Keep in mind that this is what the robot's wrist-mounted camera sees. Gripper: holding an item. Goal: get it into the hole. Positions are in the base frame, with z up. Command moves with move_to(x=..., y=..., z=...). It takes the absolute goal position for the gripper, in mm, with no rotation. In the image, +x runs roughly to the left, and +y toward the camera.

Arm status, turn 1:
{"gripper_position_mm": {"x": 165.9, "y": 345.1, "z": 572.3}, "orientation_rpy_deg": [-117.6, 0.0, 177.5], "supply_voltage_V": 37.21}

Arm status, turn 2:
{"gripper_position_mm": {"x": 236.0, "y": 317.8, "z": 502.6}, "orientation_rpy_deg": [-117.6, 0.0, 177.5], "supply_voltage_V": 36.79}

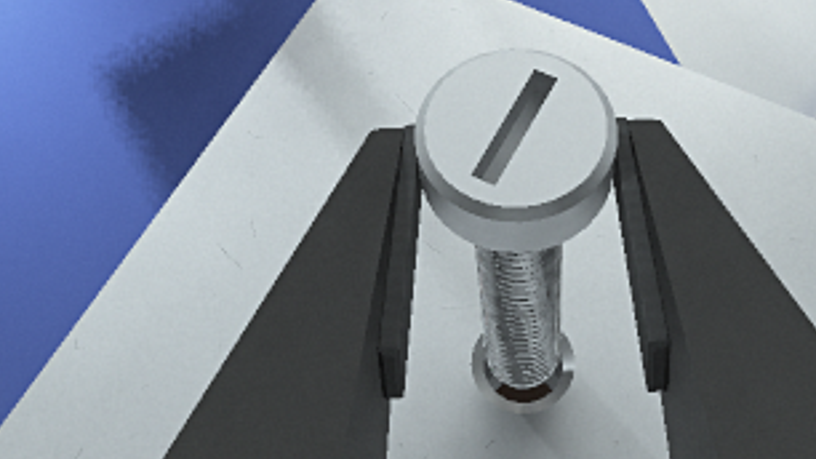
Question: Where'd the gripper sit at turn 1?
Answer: {"x": 165.9, "y": 345.1, "z": 572.3}
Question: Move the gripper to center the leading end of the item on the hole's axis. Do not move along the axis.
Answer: move_to(x=236.0, y=317.8, z=502.6)
